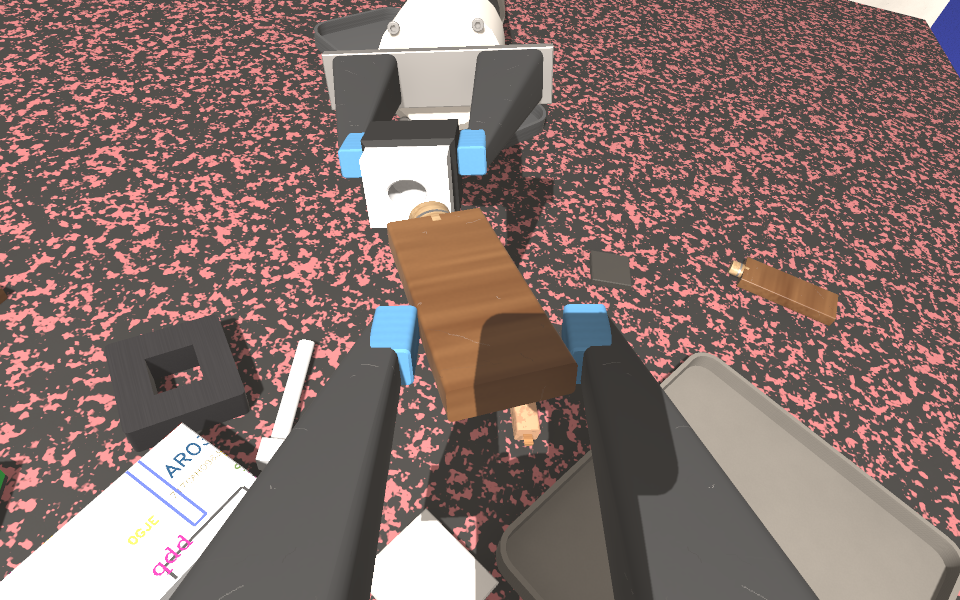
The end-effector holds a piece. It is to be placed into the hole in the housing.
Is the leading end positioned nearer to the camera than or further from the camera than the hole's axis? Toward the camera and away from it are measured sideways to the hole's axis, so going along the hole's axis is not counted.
nearer

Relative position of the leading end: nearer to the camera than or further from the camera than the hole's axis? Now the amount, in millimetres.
nearer, 2.5 mm

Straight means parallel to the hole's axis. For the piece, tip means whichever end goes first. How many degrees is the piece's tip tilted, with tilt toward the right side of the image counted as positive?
-18°

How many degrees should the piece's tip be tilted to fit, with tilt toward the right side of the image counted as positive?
18°

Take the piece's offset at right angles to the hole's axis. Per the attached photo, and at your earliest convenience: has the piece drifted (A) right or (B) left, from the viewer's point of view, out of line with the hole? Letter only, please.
A

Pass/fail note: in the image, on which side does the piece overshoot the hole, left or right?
Right

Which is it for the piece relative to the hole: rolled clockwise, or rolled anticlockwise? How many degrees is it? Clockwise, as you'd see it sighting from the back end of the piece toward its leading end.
clockwise, 1°
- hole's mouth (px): [407, 194]
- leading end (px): [428, 214]
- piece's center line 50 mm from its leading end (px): [481, 325]
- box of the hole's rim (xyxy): [387, 181, 426, 207]
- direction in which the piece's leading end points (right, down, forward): [-0.29, -0.57, 0.77]
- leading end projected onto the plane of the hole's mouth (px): [433, 193]
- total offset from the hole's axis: 7.6 mm
